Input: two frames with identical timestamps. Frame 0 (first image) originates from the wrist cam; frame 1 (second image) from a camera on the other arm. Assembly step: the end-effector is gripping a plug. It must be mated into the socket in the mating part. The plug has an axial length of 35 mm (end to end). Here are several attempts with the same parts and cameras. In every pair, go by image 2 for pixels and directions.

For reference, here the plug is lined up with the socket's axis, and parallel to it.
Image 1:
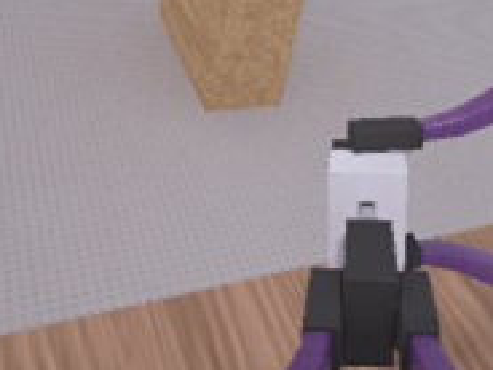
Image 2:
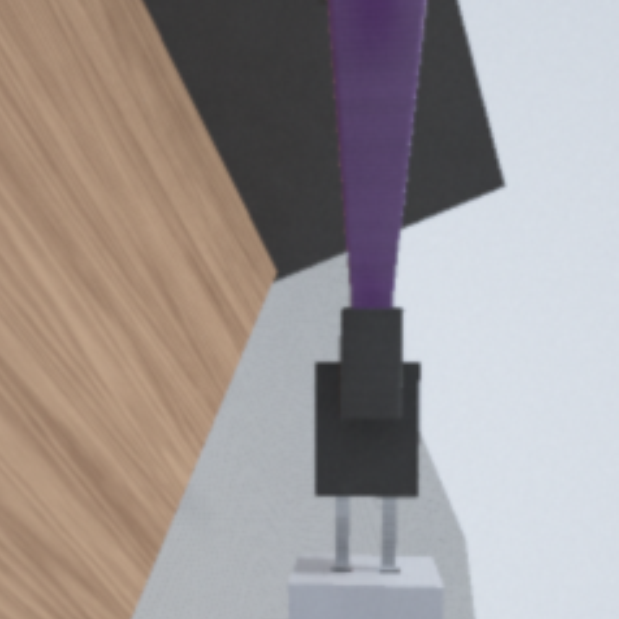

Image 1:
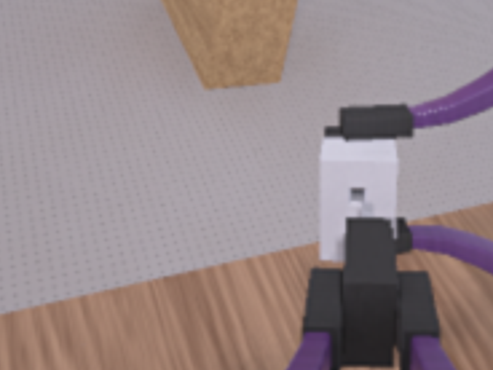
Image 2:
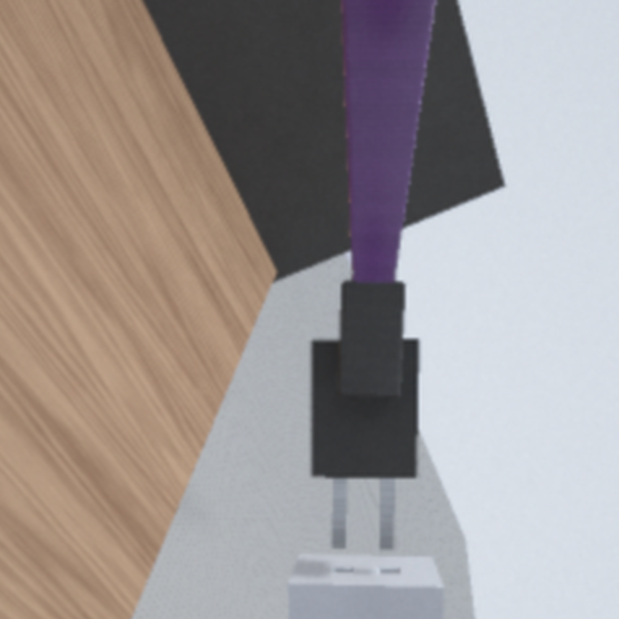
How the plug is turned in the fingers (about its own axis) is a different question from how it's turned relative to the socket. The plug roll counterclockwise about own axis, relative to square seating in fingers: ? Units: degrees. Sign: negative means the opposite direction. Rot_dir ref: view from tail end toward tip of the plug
0
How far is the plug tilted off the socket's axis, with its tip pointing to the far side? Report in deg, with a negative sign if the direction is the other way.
0
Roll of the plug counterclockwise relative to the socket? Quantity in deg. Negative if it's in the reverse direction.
0
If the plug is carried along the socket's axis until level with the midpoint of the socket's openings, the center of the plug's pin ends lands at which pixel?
(362, 572)
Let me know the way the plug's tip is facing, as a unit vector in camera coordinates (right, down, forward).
[0.00, 0.99, 0.12]
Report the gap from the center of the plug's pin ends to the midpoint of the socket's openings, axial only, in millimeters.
4.4

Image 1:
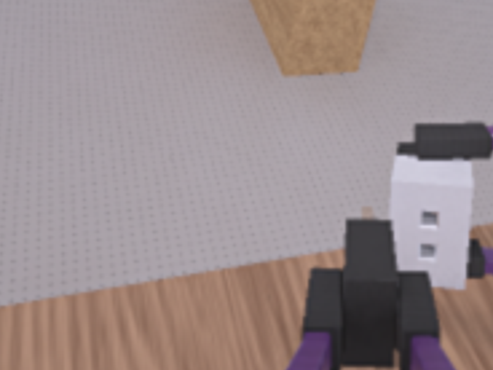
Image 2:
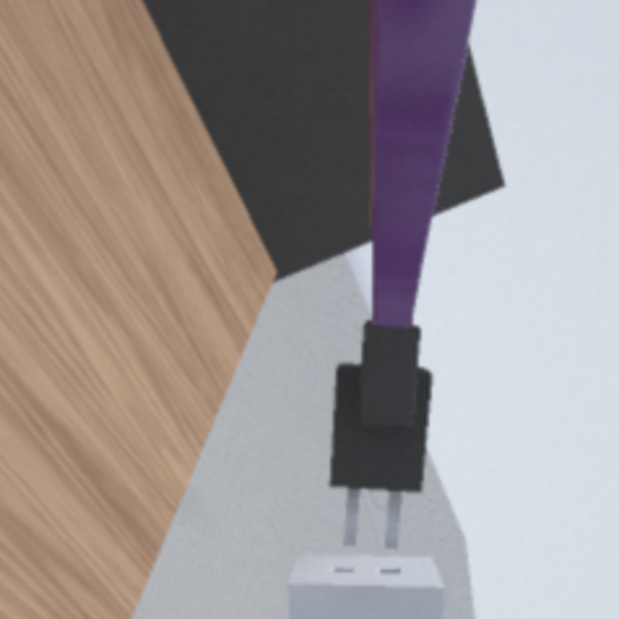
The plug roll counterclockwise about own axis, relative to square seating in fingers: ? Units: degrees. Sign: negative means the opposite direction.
0
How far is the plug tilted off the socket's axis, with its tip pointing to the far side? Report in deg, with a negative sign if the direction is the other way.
7
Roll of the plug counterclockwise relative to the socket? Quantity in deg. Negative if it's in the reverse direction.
0
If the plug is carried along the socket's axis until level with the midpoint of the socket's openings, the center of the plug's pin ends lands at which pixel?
(370, 548)
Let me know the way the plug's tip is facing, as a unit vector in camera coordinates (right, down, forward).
[-0.05, 0.97, 0.25]
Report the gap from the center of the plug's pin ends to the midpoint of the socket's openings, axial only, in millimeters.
0.8

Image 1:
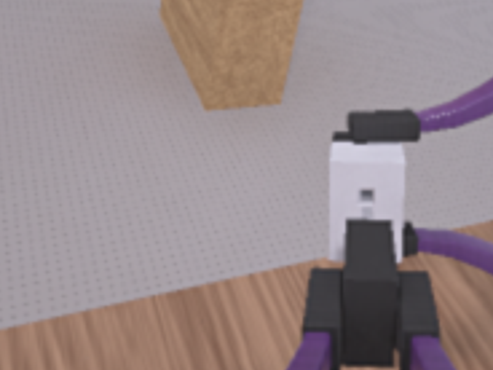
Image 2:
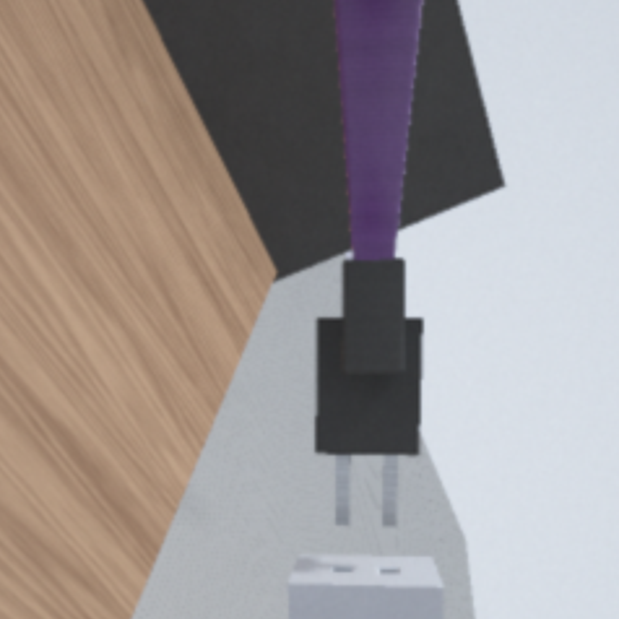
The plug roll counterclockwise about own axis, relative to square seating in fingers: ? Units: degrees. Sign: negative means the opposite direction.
0
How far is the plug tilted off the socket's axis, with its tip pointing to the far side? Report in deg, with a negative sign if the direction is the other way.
0
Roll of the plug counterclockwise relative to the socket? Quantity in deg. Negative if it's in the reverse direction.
0
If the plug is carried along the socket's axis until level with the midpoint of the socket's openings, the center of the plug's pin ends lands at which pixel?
(365, 569)
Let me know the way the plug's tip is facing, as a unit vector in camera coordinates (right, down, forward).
[-0.01, 0.99, 0.13]
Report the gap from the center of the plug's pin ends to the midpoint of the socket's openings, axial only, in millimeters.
7.9

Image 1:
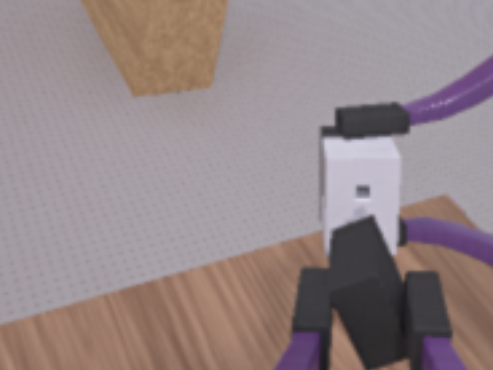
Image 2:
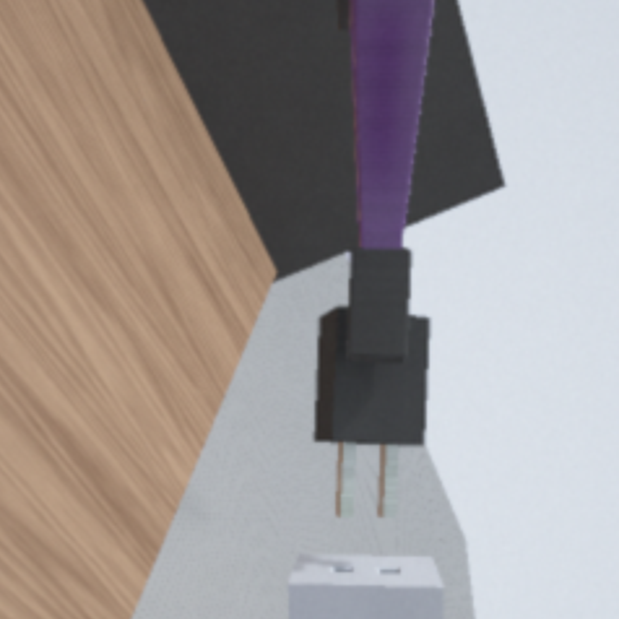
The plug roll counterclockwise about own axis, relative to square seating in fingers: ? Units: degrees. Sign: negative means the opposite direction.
24
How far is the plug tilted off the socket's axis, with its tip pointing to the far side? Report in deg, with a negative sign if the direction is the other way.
-7
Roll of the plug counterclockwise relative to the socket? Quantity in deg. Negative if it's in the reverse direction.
24
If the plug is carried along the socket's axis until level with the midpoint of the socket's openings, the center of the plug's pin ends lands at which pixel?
(365, 569)
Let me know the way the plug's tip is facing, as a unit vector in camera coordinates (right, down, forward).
[-0.04, 1.00, 0.01]
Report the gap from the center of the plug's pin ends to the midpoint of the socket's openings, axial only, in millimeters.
9.3
